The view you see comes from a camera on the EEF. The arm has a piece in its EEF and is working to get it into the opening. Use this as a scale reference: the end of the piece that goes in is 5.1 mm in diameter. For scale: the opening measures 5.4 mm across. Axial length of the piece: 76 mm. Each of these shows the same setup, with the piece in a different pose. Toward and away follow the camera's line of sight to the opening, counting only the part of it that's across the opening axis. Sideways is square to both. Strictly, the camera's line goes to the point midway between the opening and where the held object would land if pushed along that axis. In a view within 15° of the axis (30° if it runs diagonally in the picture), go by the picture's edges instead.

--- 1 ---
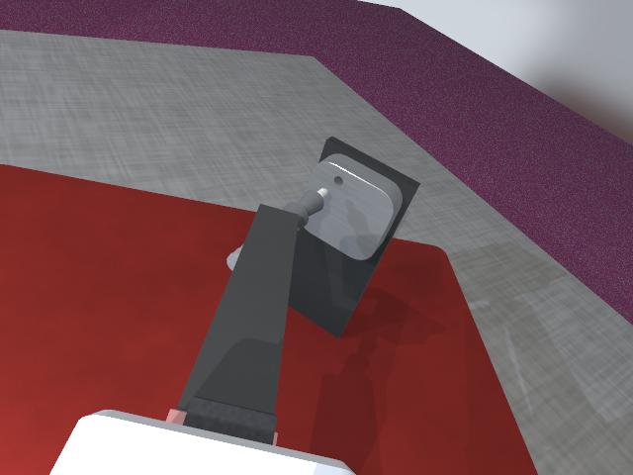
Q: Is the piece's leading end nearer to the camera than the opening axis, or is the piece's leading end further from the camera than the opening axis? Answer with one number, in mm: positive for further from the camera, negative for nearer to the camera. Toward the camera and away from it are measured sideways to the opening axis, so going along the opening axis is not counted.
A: 0
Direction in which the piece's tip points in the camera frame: [0.48, -0.45, 0.75]

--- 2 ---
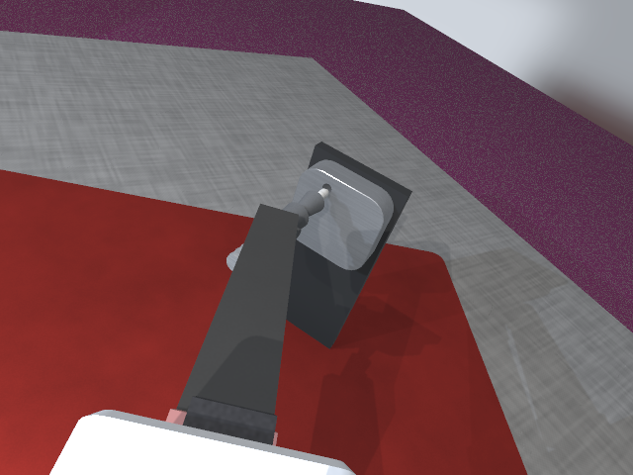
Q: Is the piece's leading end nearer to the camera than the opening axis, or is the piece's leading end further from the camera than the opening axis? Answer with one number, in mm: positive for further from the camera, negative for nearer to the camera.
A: -1
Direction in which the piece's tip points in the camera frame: [0.48, -0.45, 0.75]

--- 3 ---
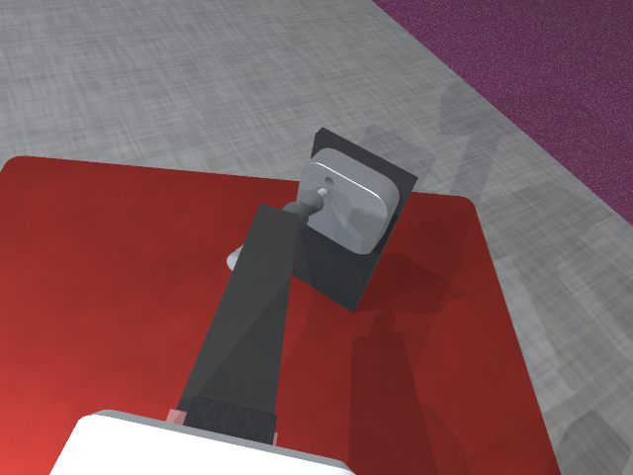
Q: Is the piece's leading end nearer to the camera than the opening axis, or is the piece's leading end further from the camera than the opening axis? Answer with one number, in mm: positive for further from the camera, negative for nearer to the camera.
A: 4
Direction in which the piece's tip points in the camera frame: [0.48, -0.45, 0.75]

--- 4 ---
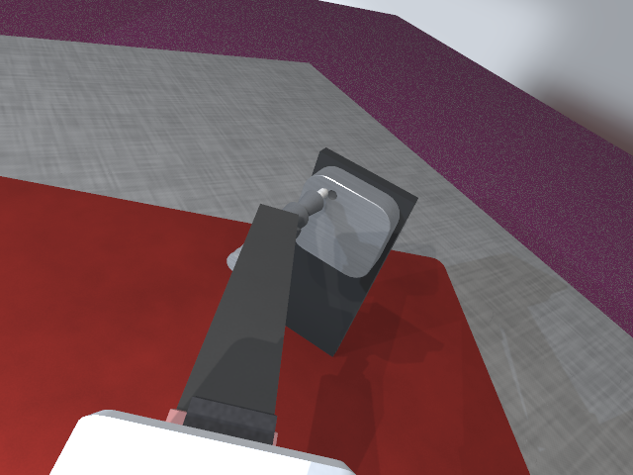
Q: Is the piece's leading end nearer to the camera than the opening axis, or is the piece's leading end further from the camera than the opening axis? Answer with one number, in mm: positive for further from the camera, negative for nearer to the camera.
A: 2
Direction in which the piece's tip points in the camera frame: [0.48, -0.45, 0.75]

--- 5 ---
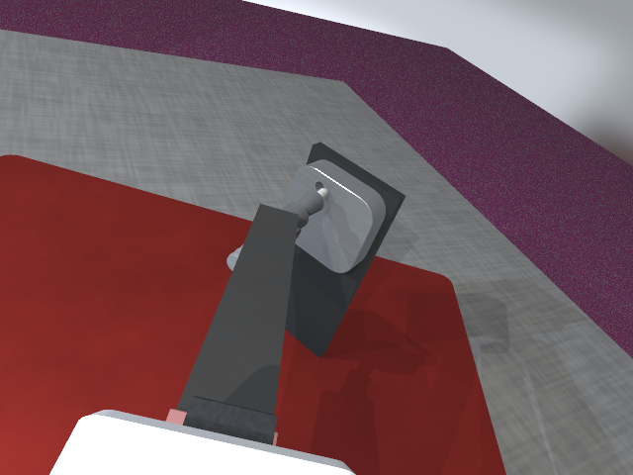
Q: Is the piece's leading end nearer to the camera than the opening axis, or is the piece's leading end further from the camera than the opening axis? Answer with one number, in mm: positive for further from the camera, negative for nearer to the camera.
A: -3
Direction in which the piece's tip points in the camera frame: [0.48, -0.45, 0.75]
